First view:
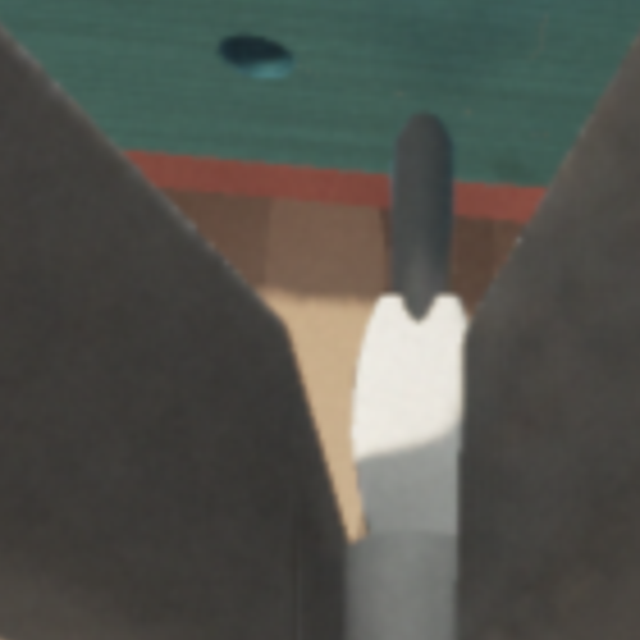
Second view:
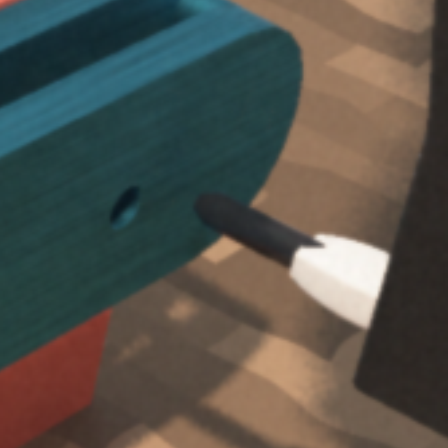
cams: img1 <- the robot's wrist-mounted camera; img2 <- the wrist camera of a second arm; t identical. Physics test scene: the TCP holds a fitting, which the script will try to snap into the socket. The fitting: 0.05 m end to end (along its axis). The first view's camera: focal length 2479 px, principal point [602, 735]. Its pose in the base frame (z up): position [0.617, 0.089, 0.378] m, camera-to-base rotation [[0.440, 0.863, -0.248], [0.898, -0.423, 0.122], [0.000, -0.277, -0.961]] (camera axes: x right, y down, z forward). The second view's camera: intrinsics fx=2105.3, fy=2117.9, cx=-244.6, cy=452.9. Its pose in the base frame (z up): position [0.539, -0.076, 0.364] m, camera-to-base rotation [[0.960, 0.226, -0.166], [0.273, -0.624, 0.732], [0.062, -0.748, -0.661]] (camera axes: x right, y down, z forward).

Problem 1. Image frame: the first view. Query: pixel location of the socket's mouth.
[255, 57]
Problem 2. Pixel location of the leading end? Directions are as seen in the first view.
[424, 121]
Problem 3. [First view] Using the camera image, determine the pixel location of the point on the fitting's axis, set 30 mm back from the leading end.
[414, 576]
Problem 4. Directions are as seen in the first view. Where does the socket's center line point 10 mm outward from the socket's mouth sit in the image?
[232, 203]
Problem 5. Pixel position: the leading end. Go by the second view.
[199, 201]
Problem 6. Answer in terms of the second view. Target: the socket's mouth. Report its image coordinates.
[126, 207]
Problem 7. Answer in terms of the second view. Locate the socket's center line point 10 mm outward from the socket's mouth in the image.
[203, 254]
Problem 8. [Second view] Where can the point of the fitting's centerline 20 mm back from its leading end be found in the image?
[367, 286]
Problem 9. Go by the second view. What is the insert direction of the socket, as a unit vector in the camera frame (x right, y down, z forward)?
[-0.67, -0.52, 0.53]
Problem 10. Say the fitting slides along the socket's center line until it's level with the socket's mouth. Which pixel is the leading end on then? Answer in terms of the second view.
[185, 194]
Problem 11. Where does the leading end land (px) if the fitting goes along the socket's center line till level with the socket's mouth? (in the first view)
[428, 96]
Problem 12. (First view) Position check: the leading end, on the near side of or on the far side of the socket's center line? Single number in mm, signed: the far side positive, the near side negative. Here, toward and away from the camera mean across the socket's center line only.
1
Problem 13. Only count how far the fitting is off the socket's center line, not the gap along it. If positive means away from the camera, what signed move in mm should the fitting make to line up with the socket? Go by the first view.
-1 mm
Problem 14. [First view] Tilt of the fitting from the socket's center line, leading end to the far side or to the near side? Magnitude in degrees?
Far side, 1°
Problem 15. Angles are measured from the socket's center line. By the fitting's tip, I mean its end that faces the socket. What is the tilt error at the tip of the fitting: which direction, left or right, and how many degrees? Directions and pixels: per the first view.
Left, 6°
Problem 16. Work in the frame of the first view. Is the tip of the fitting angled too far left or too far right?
Too far left
